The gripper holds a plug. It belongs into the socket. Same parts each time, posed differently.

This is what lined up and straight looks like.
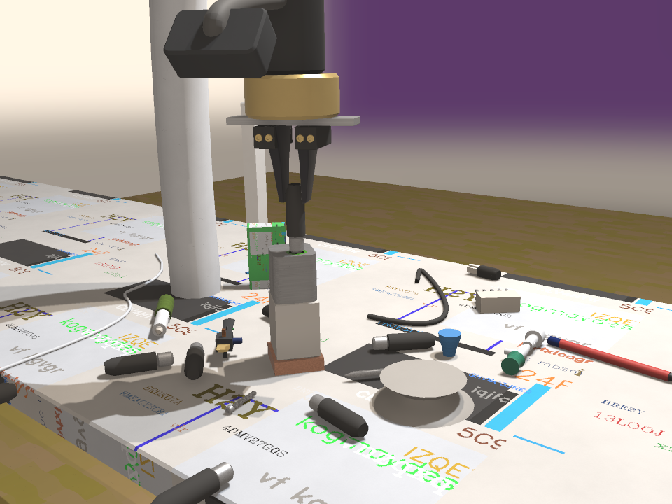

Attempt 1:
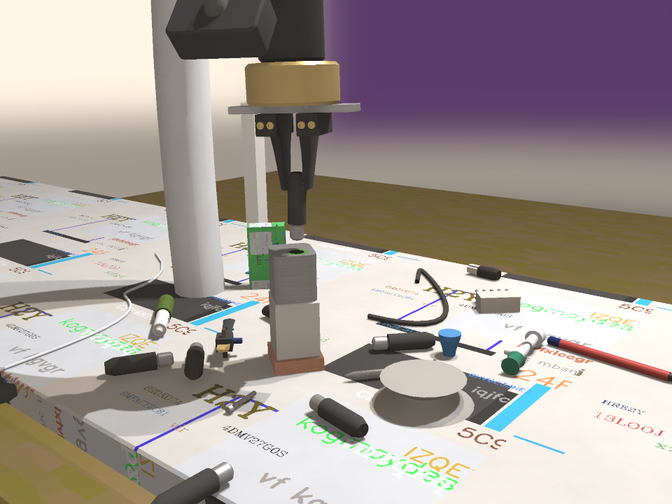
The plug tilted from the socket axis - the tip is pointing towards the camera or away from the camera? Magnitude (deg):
Away, 3.1°
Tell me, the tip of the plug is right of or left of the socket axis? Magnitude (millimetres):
Right, 0.6 mm

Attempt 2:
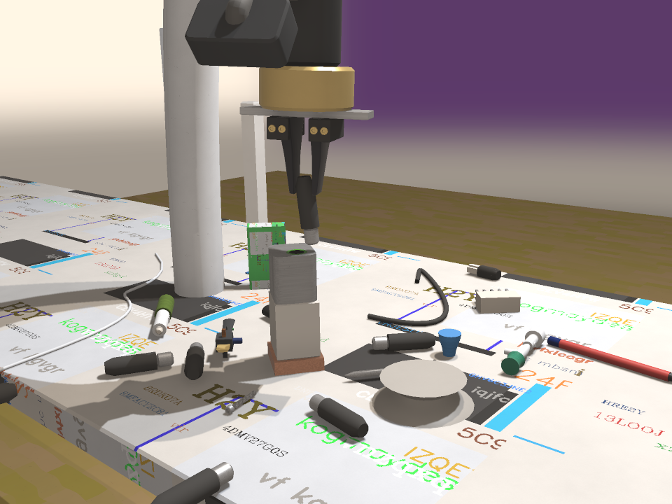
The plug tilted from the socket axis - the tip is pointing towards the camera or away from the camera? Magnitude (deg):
Towards, 1.1°
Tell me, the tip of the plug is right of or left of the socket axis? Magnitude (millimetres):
Right, 13.1 mm

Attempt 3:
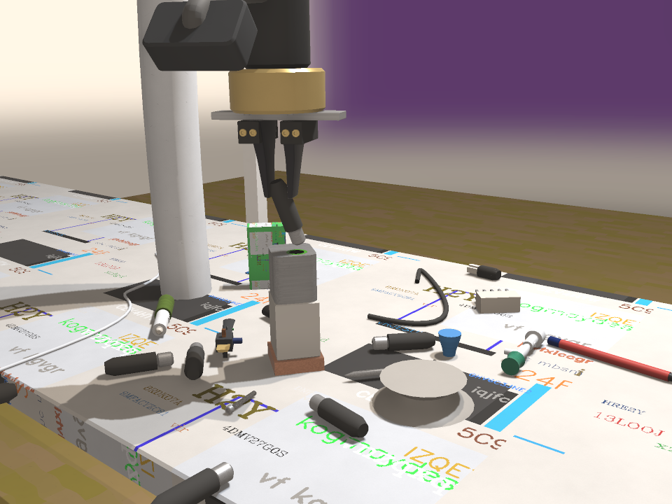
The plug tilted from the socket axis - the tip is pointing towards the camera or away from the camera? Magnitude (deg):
Away, 8.0°
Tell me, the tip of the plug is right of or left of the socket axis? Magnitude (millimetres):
Right, 2.7 mm
